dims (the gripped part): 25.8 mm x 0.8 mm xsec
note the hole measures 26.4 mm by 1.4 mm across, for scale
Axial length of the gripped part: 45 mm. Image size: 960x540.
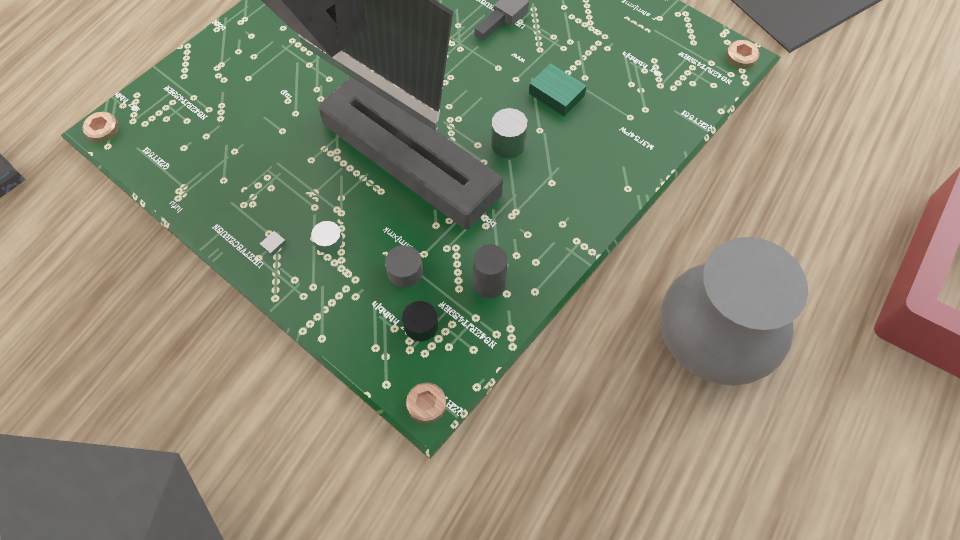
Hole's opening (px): (407, 140)
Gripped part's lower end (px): (370, 86)
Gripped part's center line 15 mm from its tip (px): (365, 52)
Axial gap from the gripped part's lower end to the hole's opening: 6.5 mm
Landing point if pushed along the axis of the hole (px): (375, 111)
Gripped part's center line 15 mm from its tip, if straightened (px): (357, 18)
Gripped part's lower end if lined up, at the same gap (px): (404, 115)

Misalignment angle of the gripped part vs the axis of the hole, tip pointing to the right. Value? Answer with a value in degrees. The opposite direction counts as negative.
-1

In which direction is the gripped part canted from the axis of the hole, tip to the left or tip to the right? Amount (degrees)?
1° left

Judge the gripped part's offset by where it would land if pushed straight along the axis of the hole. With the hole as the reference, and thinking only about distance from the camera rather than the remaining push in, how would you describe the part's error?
Further from the camera than the target

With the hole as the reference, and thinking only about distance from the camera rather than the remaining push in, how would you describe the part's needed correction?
Closer to the camera

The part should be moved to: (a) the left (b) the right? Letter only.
b

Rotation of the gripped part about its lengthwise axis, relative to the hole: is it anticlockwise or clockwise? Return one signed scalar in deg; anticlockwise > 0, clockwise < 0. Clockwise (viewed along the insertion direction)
+9

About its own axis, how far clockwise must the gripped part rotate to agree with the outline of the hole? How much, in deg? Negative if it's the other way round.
+9

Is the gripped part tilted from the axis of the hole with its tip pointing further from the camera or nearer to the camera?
Further

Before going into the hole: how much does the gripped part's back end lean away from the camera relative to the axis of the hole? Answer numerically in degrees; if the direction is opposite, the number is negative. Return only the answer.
-23
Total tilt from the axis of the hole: 23°
